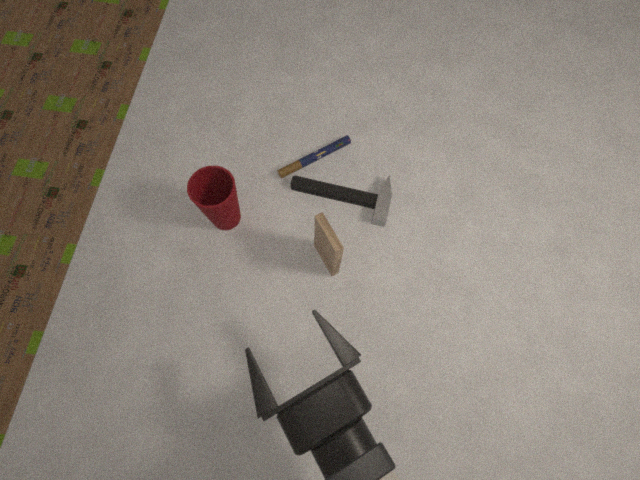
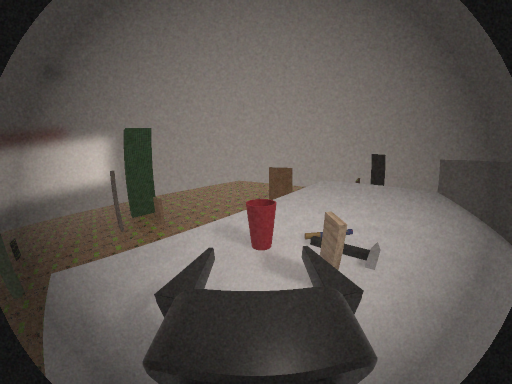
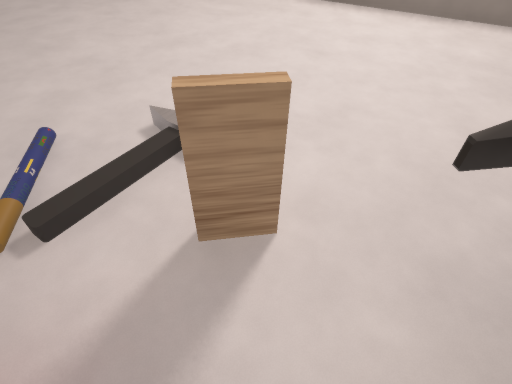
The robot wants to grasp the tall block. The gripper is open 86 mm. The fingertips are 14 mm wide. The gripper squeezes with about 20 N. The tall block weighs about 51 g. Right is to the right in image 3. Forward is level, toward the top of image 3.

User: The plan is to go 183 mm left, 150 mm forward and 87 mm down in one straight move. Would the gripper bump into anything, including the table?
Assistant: Yes.
